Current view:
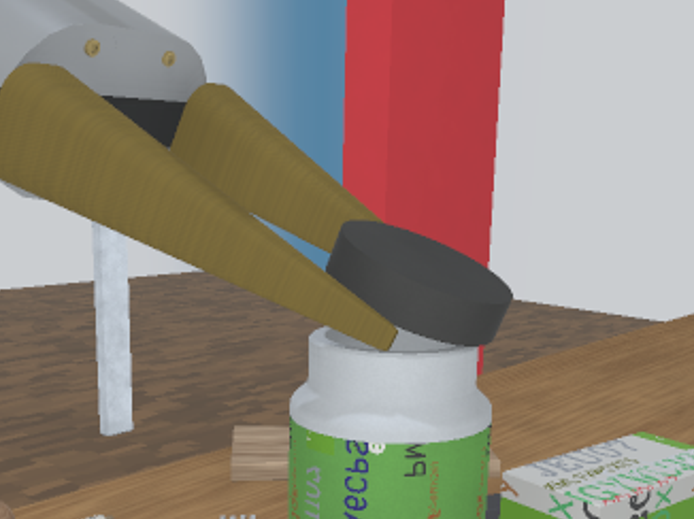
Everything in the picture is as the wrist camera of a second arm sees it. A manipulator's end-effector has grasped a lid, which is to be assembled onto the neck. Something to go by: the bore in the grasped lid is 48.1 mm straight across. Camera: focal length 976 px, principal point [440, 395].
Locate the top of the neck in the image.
[394, 336]
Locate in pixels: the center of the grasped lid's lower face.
[410, 302]
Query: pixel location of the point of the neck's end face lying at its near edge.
[392, 353]
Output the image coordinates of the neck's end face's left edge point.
[312, 333]
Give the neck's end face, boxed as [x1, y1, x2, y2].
[312, 321, 475, 353]
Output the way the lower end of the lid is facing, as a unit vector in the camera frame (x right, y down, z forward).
[-0.38, 0.85, 0.36]
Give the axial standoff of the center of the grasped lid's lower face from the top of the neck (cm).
0.94
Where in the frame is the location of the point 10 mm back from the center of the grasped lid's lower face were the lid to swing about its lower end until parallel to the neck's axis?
[412, 266]
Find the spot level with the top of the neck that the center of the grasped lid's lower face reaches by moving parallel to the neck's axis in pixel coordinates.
[409, 334]
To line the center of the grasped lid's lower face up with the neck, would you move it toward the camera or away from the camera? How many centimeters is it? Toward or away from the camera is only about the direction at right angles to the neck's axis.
Hard to tell from this view: somewhere between 1.10 cm toward and 0.20 cm away. I'd look again from closer, or from another side.
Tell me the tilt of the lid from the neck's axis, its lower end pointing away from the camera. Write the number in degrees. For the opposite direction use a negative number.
9
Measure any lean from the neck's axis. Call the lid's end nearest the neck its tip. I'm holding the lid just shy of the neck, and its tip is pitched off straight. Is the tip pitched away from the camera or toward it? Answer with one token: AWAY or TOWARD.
AWAY
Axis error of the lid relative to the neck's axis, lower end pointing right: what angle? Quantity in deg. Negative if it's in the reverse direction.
-19
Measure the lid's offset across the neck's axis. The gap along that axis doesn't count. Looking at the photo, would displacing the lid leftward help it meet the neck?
Yes
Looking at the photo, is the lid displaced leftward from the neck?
No
